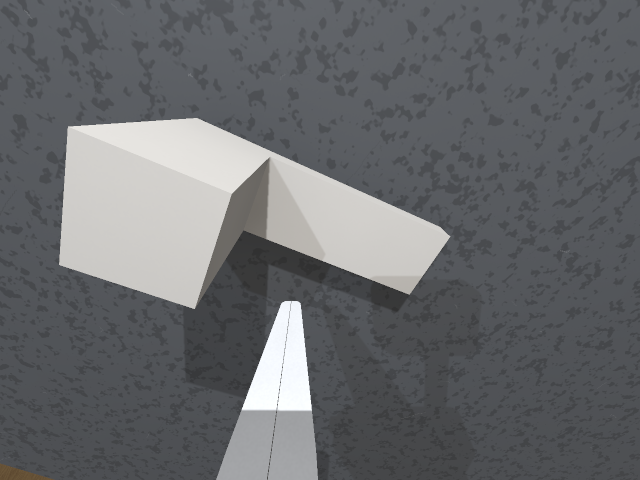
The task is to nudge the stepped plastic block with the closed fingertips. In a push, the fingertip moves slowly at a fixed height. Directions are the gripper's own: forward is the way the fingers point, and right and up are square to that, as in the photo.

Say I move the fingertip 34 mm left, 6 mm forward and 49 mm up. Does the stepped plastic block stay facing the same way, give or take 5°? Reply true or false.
false
